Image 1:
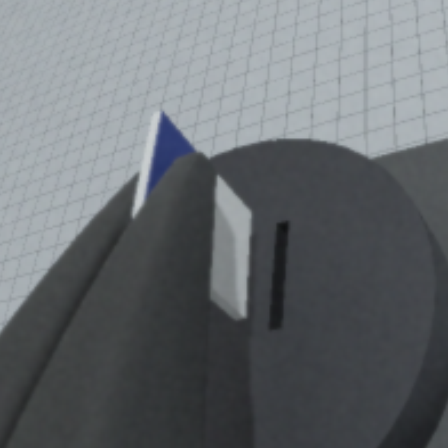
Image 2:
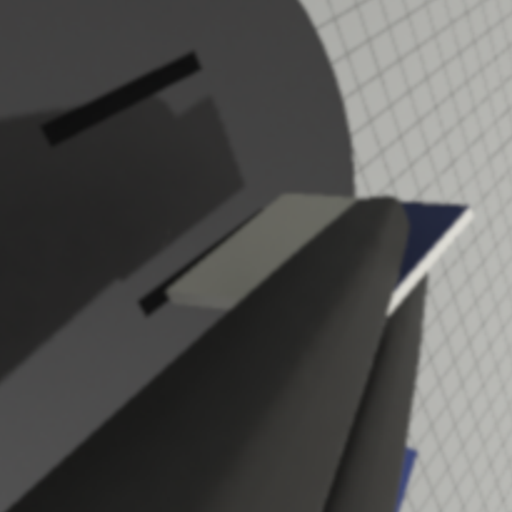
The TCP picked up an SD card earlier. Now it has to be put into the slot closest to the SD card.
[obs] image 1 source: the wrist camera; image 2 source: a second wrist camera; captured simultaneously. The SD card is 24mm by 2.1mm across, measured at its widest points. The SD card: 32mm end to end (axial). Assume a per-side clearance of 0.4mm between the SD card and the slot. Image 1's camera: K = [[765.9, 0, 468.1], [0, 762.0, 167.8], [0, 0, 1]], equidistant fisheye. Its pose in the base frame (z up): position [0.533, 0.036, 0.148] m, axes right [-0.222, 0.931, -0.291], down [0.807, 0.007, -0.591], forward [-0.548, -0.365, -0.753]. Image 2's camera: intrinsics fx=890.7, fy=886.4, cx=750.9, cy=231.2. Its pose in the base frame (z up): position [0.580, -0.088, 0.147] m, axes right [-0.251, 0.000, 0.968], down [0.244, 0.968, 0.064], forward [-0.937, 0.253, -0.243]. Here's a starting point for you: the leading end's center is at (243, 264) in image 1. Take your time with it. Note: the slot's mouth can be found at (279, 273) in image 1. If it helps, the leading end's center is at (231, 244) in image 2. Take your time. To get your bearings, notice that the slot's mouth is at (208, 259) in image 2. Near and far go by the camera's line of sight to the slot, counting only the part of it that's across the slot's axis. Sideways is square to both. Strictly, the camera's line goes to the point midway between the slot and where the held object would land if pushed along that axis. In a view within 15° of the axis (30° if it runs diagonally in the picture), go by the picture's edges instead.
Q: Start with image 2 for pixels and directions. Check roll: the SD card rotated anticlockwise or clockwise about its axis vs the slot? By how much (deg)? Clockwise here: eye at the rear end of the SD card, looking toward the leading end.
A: Anticlockwise, 3 deg
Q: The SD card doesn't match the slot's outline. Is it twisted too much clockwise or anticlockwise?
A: anticlockwise
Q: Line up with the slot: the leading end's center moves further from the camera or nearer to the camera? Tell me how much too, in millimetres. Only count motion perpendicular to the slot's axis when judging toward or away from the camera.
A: Further, 3.2 mm
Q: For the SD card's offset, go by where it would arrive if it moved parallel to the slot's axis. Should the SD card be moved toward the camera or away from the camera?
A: away from the camera
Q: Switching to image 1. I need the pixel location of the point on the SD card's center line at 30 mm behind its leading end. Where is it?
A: (153, 171)
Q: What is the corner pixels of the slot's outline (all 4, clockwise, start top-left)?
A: (276, 223), (289, 220), (282, 328), (268, 331)
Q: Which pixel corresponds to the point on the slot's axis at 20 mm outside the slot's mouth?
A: (225, 217)
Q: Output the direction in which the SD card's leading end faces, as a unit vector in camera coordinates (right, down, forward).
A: [0.29, 0.59, 0.75]
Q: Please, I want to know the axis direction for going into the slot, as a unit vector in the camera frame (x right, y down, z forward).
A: [0.29, 0.59, 0.75]
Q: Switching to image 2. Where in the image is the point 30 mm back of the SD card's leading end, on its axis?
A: (416, 259)
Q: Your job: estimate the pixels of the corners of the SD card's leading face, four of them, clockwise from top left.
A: (164, 291), (283, 193), (288, 204), (171, 303)
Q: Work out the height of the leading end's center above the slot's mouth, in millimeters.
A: 6.8 mm
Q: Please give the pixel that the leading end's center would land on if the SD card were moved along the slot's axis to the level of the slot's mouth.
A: (192, 241)
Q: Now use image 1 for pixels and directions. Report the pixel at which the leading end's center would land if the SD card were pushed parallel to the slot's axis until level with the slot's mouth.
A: (261, 282)
